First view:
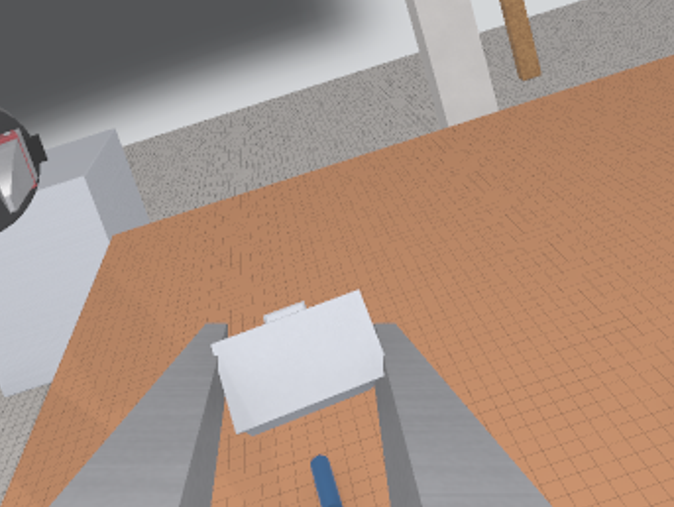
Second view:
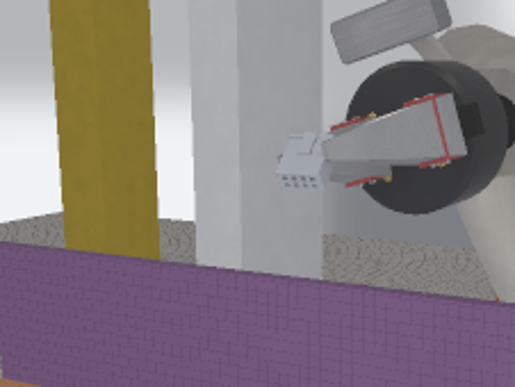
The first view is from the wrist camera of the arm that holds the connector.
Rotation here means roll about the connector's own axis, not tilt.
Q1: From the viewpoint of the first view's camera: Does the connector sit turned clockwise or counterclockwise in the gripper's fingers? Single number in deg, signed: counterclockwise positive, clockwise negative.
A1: 20
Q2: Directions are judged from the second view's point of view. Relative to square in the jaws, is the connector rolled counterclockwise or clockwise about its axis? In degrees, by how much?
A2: 20 degrees clockwise
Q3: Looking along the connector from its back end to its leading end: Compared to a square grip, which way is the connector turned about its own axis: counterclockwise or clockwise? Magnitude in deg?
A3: 20 degrees counterclockwise
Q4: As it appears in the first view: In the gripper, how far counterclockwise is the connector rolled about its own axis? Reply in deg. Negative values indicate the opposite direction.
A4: 20
